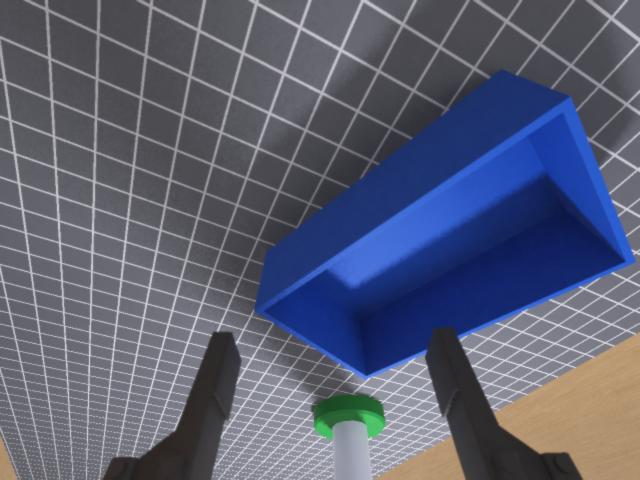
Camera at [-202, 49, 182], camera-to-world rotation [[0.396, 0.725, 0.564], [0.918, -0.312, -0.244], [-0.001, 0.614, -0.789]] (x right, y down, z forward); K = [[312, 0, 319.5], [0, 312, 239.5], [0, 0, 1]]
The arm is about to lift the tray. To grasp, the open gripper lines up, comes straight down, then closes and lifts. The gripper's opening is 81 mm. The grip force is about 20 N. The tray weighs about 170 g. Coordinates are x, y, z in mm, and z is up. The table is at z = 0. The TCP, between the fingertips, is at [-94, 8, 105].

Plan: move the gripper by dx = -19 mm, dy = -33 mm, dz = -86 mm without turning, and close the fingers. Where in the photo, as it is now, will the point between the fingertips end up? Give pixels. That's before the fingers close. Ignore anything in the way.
[268, 221]

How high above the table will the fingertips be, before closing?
19 mm

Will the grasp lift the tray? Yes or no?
No

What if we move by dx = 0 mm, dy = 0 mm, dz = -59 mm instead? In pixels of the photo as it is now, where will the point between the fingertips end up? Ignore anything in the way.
[329, 254]

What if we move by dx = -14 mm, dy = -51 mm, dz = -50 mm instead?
[237, 273]

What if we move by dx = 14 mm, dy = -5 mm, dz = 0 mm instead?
[334, 364]

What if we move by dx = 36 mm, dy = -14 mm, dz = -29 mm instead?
[332, 340]

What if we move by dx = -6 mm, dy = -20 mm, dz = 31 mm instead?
[275, 426]

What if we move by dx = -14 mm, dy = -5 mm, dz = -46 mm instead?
[311, 254]

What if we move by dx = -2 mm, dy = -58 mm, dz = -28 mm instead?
[229, 322]

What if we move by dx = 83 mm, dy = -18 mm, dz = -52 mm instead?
[350, 348]
